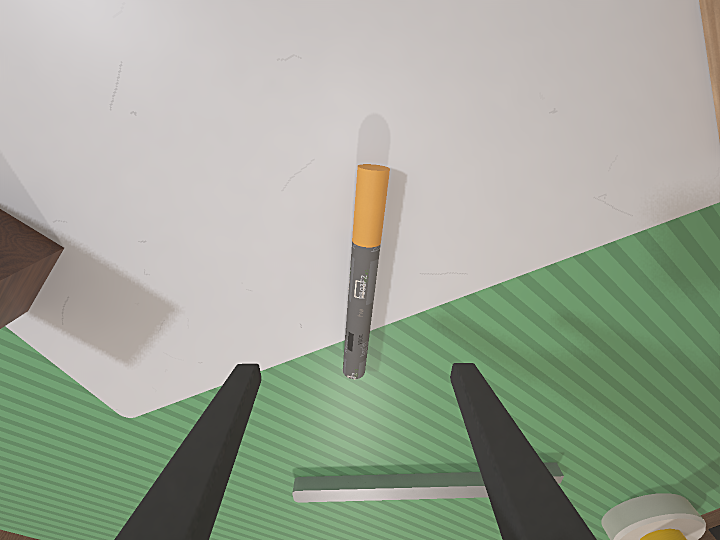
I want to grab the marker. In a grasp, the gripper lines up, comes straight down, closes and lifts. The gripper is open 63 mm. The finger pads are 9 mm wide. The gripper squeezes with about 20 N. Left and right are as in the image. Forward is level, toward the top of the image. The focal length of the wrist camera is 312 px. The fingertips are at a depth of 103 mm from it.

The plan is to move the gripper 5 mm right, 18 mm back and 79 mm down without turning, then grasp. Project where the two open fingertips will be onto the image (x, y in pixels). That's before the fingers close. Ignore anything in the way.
(310, 289) and (419, 289)

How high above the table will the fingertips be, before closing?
15 mm

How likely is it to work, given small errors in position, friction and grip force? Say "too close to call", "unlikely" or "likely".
unlikely

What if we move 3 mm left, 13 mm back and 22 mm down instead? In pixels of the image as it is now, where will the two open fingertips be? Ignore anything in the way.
(273, 353) and (426, 353)

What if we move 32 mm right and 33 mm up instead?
(357, 476) and (619, 474)
